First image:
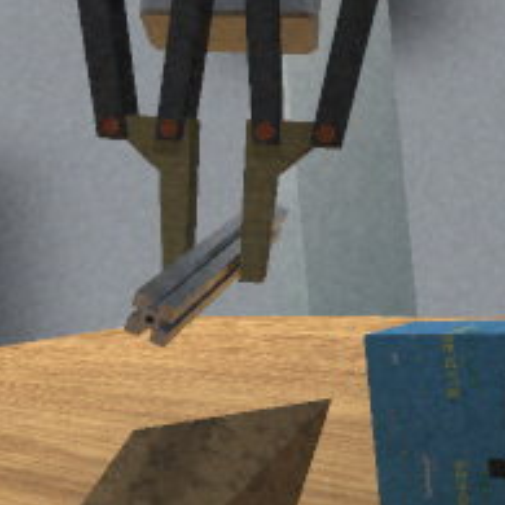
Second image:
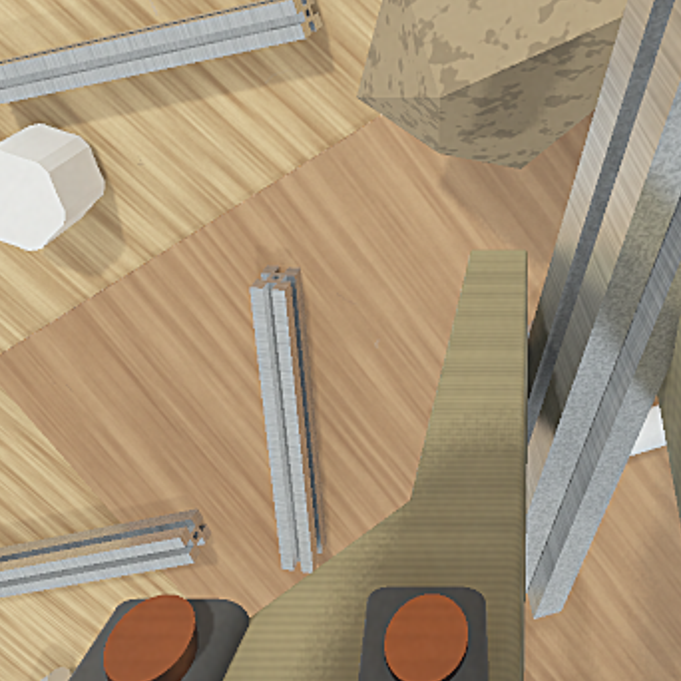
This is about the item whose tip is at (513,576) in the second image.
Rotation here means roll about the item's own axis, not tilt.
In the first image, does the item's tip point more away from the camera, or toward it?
toward

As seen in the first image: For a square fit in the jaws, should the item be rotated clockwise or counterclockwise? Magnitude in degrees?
counterclockwise, 17 deg

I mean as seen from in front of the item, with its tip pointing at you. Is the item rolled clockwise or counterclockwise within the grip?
clockwise
